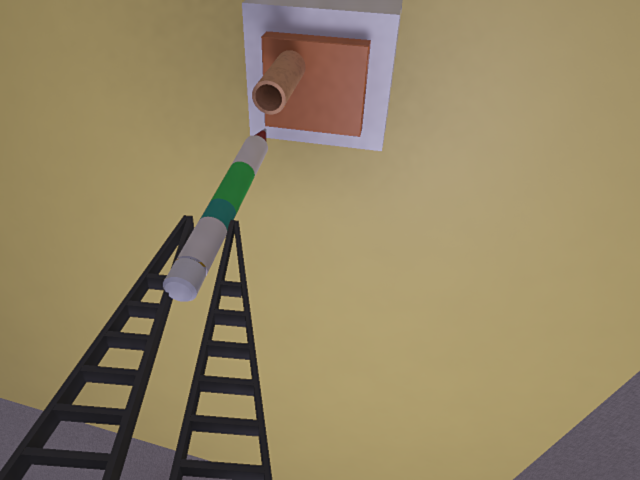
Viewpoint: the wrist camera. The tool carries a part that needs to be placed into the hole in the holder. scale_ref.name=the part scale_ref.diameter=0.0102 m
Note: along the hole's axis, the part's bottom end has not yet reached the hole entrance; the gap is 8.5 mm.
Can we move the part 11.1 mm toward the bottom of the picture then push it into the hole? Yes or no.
No. That move goes the wrong way. Swing the part's rear end 2° toward the top of the picture, pivoting on its leading end. Move the part 11.1 mm toward the top of the picture. Then push it straight in.

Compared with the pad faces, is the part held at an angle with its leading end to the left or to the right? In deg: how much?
right, 8°

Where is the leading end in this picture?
x=265, y=129

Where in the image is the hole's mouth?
x=268, y=97

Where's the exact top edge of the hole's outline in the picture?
x=267, y=84

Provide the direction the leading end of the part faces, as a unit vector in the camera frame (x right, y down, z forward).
[0.18, -0.65, 0.74]

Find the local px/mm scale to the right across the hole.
2.2

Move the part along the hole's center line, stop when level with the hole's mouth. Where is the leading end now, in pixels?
x=270, y=121
